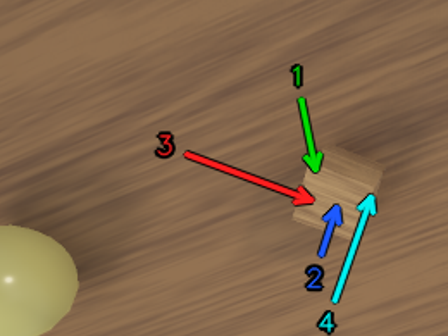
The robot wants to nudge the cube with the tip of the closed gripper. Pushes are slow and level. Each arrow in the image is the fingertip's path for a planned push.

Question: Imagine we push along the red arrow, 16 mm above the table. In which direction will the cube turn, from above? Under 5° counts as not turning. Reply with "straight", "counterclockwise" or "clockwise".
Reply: counterclockwise
